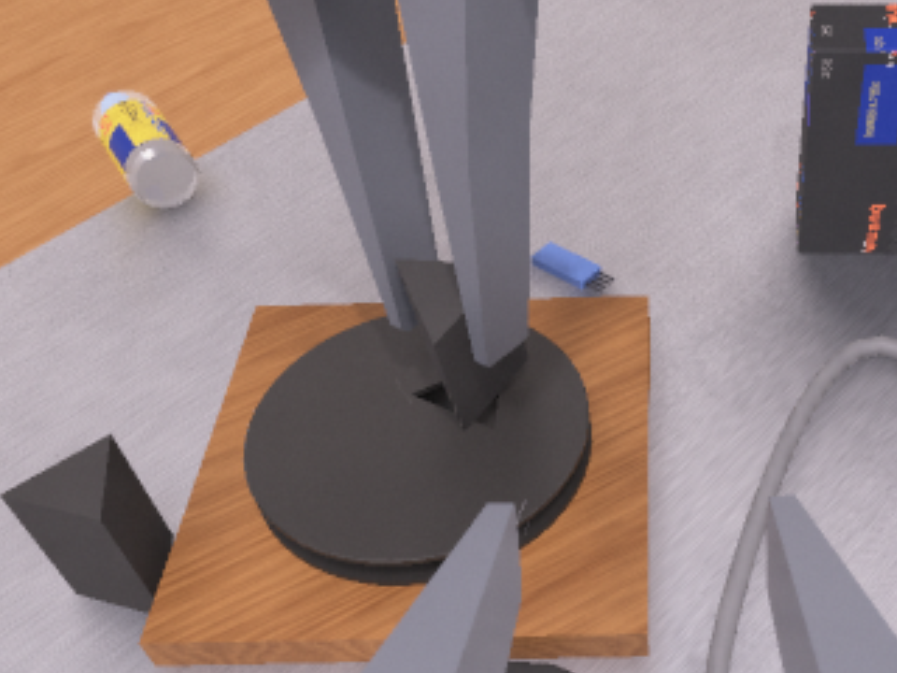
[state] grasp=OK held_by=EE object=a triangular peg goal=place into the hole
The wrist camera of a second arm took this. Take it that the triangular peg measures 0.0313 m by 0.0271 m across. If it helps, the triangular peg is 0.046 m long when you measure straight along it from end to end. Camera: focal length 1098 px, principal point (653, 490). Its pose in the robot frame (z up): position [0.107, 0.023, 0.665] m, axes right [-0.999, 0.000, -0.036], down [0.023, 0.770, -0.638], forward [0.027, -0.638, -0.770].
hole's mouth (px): (469, 392)
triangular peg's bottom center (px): (474, 380)
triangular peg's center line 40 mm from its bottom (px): (449, 302)
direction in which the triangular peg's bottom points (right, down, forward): [0.02, 0.45, 0.89]
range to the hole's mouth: 34.5 cm
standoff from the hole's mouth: 4.2 mm
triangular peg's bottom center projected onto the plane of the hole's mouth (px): (476, 390)
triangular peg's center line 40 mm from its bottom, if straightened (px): (450, 277)

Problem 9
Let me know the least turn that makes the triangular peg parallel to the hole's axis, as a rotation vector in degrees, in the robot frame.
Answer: [13, 1, 0]

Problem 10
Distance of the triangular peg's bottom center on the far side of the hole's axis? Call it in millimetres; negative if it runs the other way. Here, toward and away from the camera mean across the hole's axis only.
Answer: 0.3

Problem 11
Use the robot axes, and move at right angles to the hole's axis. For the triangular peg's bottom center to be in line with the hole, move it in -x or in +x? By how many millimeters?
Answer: +x, 2.0 mm

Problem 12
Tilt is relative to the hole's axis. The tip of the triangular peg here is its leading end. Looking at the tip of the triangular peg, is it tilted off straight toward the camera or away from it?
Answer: Away

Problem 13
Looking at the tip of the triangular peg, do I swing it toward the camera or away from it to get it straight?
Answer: Toward

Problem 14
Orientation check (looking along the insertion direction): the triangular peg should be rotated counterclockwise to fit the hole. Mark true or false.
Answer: True

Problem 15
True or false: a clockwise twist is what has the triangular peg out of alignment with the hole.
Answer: True

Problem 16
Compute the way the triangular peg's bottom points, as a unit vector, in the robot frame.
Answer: [0.01, -0.23, -0.97]
